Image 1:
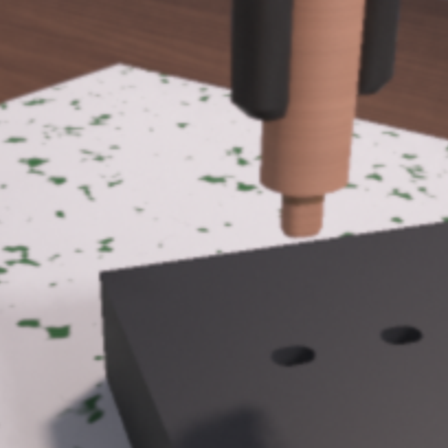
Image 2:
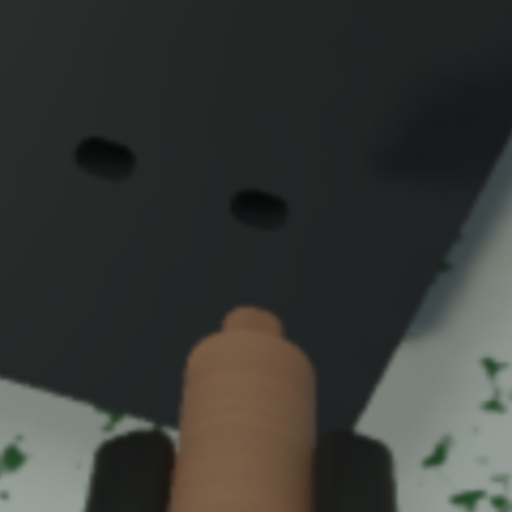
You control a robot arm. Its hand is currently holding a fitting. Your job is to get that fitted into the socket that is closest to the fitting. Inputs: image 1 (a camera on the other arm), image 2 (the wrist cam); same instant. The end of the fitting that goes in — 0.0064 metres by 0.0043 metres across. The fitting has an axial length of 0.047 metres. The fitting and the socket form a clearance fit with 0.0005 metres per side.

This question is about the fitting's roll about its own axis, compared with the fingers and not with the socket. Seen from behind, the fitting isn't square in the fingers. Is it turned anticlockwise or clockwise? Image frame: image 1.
clockwise
